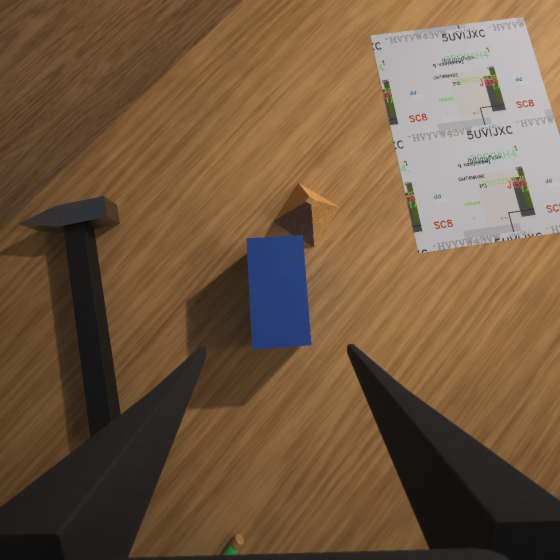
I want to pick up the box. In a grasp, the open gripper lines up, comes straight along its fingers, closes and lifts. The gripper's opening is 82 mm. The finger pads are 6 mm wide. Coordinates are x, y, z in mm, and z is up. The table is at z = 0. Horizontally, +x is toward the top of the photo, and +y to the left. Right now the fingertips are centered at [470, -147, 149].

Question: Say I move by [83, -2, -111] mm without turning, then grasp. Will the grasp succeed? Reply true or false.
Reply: true
